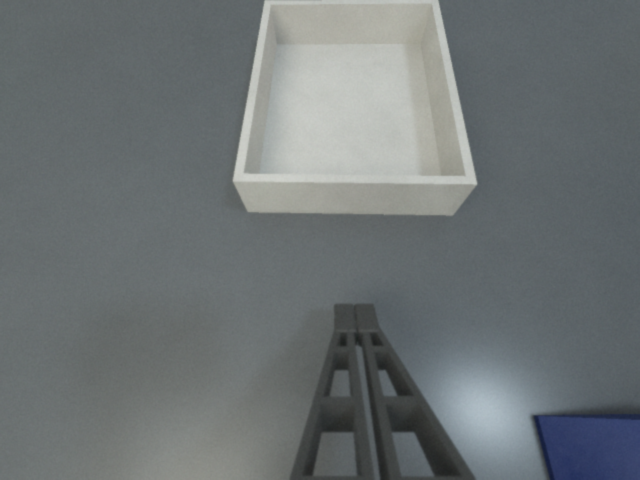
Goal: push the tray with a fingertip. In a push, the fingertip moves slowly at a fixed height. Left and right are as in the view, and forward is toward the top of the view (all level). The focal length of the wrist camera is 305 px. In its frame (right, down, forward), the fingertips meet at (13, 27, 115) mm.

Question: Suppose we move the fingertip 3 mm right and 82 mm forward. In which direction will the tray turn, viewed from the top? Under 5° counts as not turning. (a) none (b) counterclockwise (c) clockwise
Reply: a
